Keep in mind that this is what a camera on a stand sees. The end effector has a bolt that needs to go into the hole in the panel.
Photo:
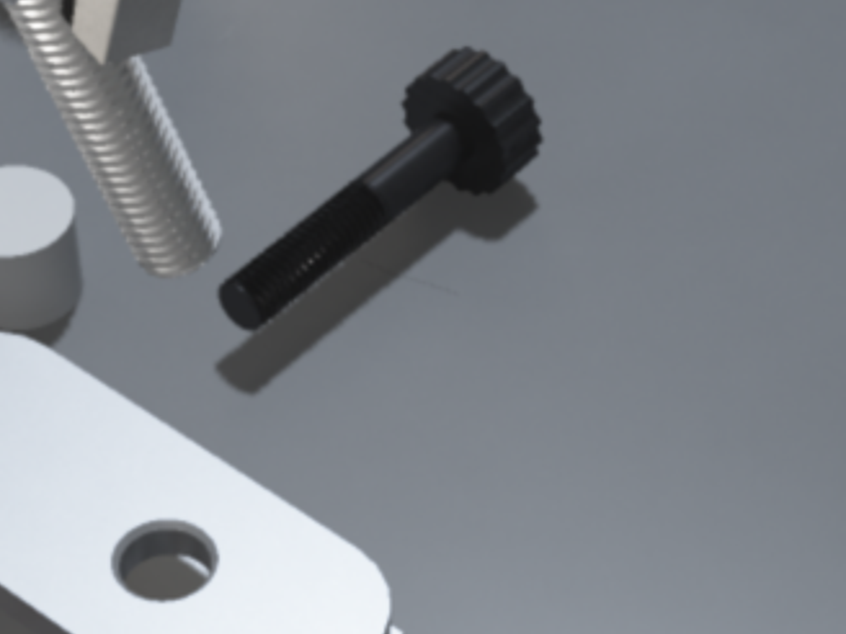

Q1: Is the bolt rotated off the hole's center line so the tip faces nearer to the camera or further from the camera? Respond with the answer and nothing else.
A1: Further
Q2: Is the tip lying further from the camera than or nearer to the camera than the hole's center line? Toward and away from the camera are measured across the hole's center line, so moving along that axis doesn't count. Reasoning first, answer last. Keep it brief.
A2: Tip at (179, 244), hole at (164, 560)
Gap along the axis ≈ 59.3 mm
Pushed straight in, it lands at (206, 540)
Its miss has a component of 15.9 px further from the camera
Scale that way ≈ 5.32 px/mm
Offset = 15.9 / 5.32 = 3.0 mm
=> Further
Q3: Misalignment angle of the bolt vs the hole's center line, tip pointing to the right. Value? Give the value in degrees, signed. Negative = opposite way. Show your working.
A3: Tip at (179, 244)
30 mm back along its center line: (99, 84)
If it were straight, that would be at (163, 65)
The difference has a component of 64.9 px to the left
At about 8.3 px/mm, that's 64.9 / 8.3 = 7.8 mm
Its back end leans asin(7.8 / 30) = 15° that way, so its tip points to the right
=> +15
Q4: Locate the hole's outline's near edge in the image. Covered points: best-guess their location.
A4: (168, 596)
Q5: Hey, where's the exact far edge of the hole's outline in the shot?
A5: (161, 524)
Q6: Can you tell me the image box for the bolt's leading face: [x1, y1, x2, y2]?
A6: [137, 210, 221, 279]
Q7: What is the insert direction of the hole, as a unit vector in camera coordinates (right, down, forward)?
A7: [0.02, 0.59, 0.81]
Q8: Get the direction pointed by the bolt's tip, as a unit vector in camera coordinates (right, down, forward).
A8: [0.27, 0.51, 0.82]
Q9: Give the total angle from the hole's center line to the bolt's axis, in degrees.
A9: 15
